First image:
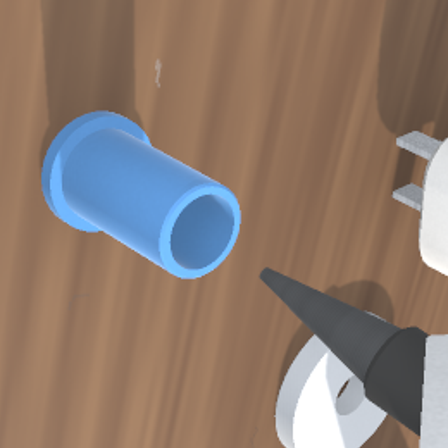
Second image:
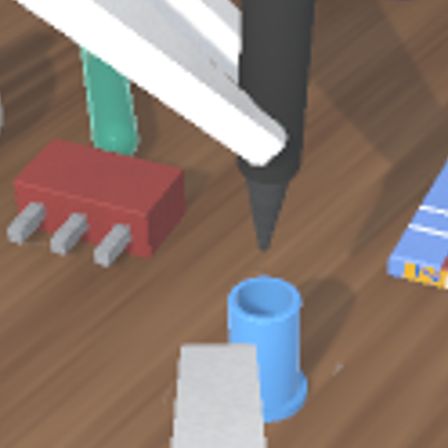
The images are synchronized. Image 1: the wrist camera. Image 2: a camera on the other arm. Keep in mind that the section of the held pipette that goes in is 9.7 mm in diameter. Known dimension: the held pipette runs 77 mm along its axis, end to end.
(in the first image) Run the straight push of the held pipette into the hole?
Not yet. Swing the held pipette's back end 4° up in the image and 12° towards the camera, pivoting on its tip. Then slide it straight in.
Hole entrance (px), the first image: (202, 232)
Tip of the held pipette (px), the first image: (264, 273)
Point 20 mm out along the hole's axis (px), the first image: (296, 287)
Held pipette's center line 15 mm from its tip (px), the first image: (343, 328)
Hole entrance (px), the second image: (264, 298)
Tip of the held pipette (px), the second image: (263, 248)
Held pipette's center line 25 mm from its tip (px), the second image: (269, 155)
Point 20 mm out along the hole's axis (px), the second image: (264, 216)
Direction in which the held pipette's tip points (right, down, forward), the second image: [-0.02, 0.47, 0.88]
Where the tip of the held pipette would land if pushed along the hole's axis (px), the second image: (263, 300)
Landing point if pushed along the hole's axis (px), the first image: (203, 237)
